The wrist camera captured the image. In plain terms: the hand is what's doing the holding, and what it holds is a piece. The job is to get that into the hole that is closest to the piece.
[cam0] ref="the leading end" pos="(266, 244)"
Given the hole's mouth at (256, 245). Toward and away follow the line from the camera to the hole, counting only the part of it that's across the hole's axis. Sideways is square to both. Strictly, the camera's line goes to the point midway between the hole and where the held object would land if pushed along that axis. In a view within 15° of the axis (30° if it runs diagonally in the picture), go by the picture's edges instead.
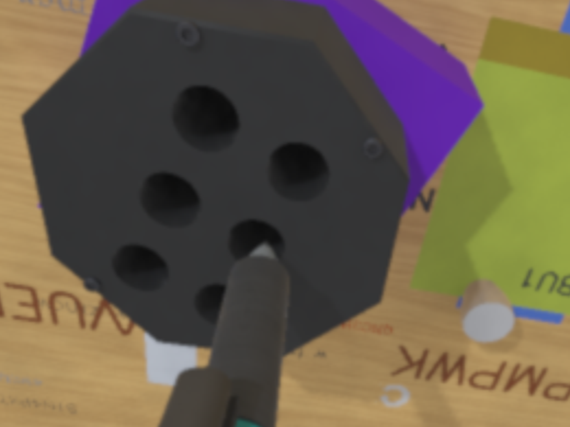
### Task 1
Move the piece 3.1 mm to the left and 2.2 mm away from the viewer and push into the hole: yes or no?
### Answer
No. Swing the piece's rear end 3° to the left and 2° away from the viewer, pivoting on its leading end. Then make that move, and guide it straight in.
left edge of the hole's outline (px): (227, 236)
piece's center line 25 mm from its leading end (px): (259, 285)
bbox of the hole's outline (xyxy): [227, 219, 284, 269]
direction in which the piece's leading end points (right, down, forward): [-0.05, -0.62, 0.78]
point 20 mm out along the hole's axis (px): (246, 277)
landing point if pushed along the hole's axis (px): (266, 242)
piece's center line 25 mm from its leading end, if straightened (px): (254, 286)
